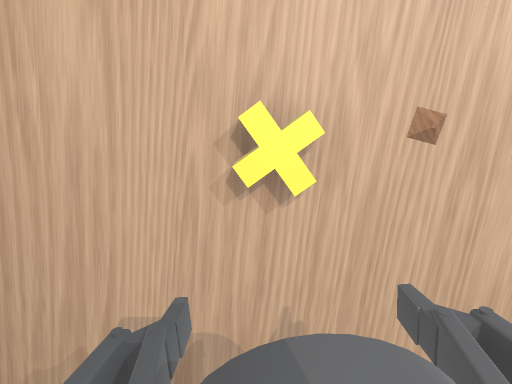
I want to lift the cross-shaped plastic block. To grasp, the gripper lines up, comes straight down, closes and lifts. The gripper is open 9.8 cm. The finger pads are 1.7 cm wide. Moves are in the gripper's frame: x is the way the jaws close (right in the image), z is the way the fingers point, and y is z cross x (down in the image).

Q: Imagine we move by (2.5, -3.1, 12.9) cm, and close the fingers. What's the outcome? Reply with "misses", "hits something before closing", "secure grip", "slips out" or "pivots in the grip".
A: misses

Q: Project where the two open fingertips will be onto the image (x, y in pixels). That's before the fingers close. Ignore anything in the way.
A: (247, 190) and (363, 182)
